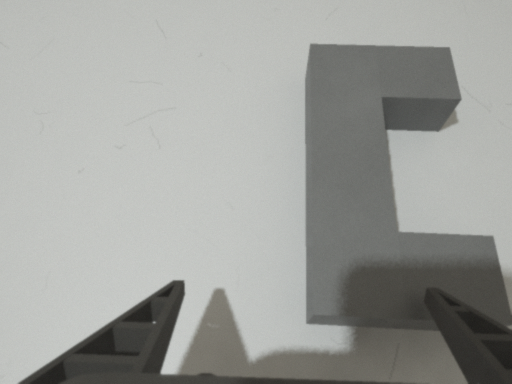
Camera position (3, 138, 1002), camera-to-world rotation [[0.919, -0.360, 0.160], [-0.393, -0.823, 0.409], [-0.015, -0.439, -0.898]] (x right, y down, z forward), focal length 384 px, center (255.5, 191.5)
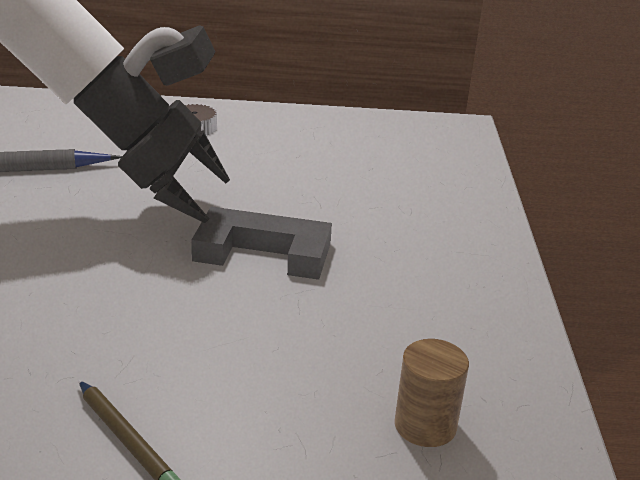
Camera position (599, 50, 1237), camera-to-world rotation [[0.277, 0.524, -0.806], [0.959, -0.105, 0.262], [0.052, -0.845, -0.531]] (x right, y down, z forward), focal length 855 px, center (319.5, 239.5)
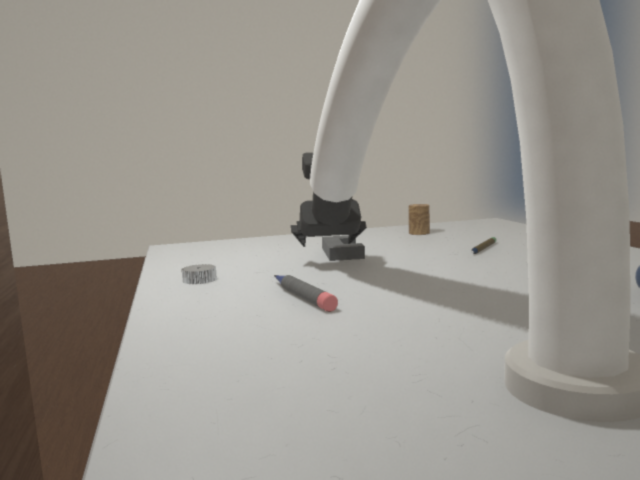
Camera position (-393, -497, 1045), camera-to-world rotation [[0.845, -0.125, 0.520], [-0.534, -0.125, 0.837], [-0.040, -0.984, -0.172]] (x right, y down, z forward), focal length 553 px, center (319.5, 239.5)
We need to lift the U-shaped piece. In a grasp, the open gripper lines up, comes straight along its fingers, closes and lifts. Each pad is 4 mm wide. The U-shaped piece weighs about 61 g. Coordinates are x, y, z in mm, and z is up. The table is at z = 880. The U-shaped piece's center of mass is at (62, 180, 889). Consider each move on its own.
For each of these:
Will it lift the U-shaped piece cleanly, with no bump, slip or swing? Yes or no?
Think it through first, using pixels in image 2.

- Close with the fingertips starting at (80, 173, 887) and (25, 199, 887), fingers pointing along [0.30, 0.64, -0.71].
Open fingertips: (260, 255) and (277, 214)
Their height above the table: 7 mm
Way in: clear.
The fingers overlap it by 19 mm from their tips.
Width at the pads: 23 mm
Once gripped, the pads press on it head-on.
Weight: about 61 g
Center of mass: (264, 238)
The pads can hold that.
Answer: Yes

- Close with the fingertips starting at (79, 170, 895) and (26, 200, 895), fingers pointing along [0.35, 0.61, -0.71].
Open fingertips: (255, 246) and (278, 207)
Their height above the table: 15 mm
Way in: clear.
The fingers overlap it by 8 mm from their tips.
Width at the pads: 23 mm
Once gripped, the pads press on it head-on.
Weight: about 61 g
Center of mass: (264, 238)
The pads can hold that.
Answer: Yes

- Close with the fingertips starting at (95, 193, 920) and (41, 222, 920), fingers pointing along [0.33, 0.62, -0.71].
Open fingertips: (293, 224) and (311, 185)
Their height above the table: 40 mm
Way in: clear.
Between the pads: nothing. They close 28 mm short of it.
Answer: No
